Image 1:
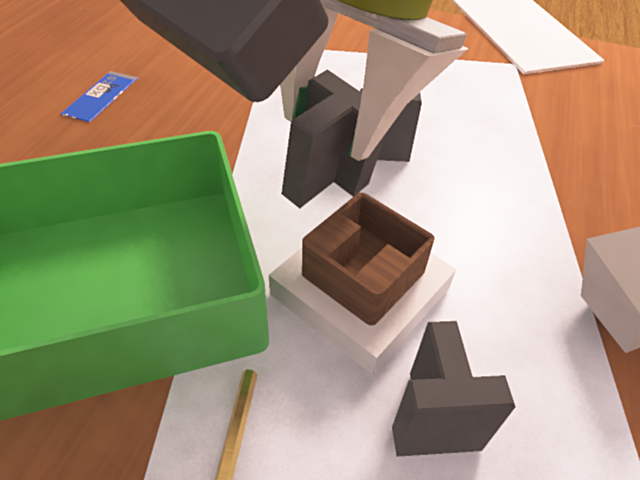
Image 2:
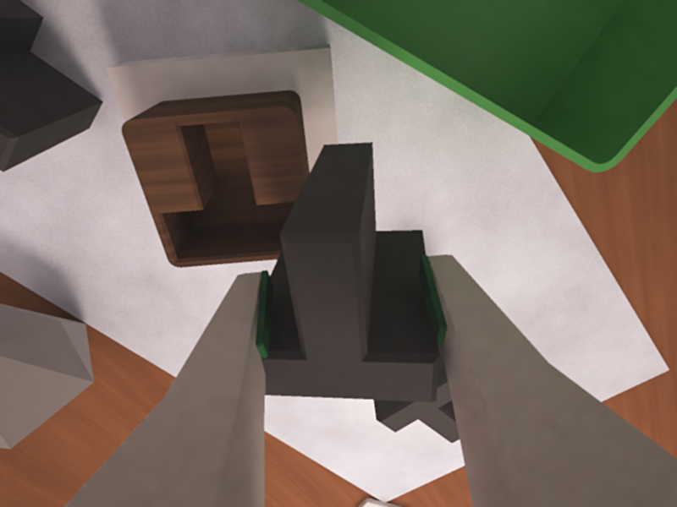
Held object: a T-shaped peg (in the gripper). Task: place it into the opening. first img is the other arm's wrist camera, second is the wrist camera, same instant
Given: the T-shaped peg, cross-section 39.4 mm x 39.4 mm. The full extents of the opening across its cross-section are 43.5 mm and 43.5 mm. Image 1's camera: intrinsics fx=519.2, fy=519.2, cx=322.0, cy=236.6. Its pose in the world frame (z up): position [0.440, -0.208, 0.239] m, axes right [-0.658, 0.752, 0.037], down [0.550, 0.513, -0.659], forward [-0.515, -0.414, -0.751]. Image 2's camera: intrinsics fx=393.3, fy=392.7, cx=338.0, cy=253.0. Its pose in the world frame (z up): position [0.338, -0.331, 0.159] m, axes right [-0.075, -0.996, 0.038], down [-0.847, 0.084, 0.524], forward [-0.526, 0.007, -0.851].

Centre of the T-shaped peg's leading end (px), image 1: (316, 183)
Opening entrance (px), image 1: (369, 238)
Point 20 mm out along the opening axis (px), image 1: (373, 210)
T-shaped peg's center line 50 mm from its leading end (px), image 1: (331, 108)
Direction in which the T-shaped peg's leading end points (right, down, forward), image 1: [-0.15, 0.57, 0.81]
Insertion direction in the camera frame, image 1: [-0.04, 0.66, 0.75]
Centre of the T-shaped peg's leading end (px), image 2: (353, 209)
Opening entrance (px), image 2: (226, 195)
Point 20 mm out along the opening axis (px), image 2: (210, 225)
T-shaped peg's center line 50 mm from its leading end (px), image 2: (330, 328)
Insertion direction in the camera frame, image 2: [-0.04, -0.52, 0.85]
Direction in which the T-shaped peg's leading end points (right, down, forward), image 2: [0.12, -0.53, 0.84]
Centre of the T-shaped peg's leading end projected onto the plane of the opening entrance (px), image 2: (351, 194)
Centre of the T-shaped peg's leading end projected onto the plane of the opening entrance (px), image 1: (315, 198)
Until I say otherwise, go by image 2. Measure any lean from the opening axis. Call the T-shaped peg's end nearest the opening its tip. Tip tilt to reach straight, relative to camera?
2° away from the camera.
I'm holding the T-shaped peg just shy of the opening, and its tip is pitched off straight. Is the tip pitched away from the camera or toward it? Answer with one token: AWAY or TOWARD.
TOWARD
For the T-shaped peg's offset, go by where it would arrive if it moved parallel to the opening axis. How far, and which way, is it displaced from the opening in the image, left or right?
37.8 mm right
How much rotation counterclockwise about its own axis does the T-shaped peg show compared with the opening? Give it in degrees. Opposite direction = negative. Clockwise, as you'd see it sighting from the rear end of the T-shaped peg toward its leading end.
1
